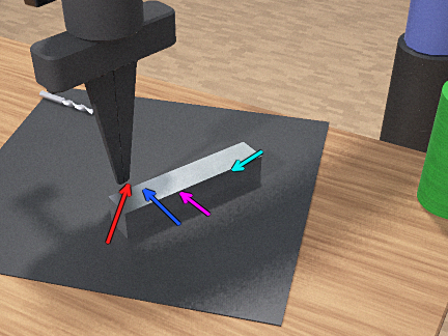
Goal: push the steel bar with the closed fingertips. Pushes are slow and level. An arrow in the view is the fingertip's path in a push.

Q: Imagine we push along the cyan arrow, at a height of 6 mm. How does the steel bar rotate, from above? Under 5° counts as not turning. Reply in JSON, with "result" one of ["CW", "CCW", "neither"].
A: {"result": "neither"}
